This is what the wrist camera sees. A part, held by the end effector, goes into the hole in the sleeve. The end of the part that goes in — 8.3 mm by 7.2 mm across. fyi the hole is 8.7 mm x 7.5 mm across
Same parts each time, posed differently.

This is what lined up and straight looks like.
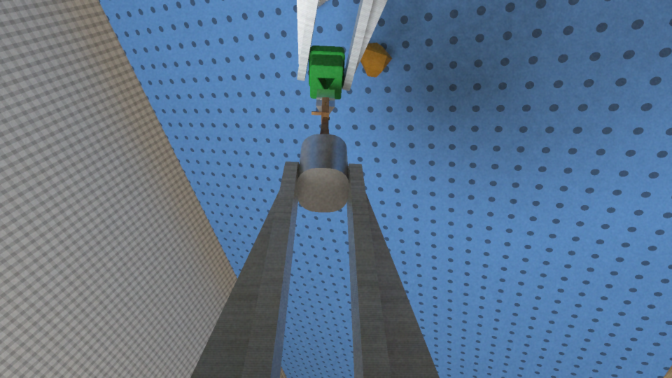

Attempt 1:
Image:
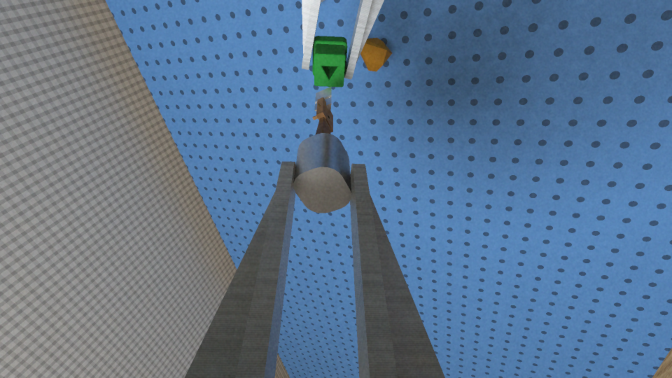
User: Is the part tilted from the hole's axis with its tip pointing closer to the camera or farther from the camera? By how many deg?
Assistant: 0°

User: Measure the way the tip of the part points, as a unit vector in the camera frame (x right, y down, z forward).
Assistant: [-0.01, -0.66, 0.75]
